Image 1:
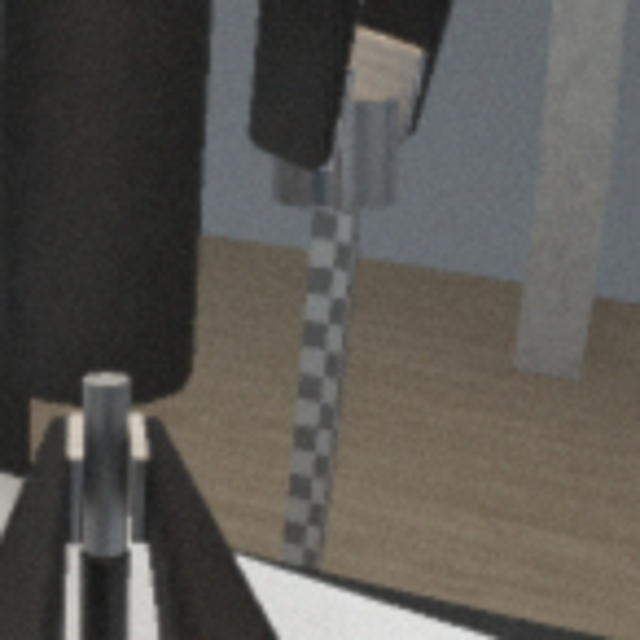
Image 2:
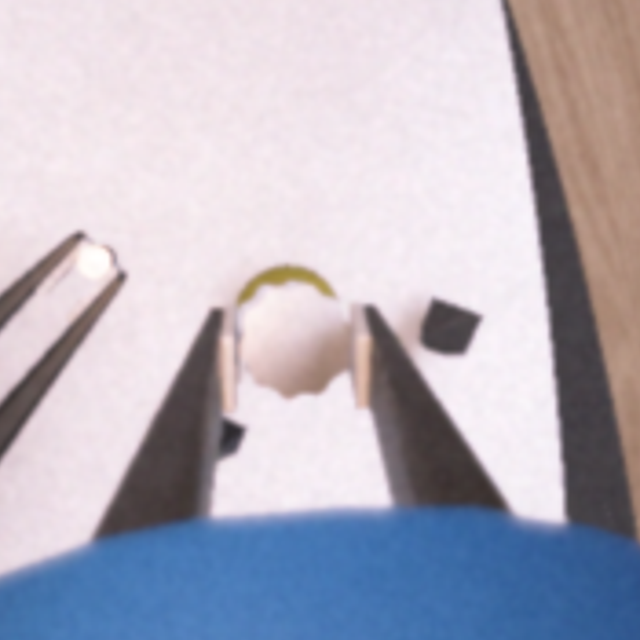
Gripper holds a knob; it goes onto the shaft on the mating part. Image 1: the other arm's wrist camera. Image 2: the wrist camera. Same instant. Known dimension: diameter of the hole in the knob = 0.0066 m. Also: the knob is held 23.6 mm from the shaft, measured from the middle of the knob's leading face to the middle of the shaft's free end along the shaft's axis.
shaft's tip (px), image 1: (106, 379)
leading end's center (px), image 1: (334, 200)
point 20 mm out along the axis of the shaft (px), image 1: (106, 234)
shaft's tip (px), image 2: (94, 261)
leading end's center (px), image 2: (285, 333)
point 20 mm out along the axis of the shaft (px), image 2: (90, 262)
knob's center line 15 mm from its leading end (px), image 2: (297, 342)
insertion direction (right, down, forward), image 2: [-0.17, -0.02, 0.99]
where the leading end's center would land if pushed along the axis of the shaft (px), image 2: (264, 323)
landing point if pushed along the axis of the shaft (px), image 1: (327, 353)

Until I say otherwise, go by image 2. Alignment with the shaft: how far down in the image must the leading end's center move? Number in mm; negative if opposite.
-13.0

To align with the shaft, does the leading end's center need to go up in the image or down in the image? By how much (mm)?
up, 13.0 mm

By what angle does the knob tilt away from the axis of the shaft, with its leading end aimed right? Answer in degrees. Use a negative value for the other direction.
+3

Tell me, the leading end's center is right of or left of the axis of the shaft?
right

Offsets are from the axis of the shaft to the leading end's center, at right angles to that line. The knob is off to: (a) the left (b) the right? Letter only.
b
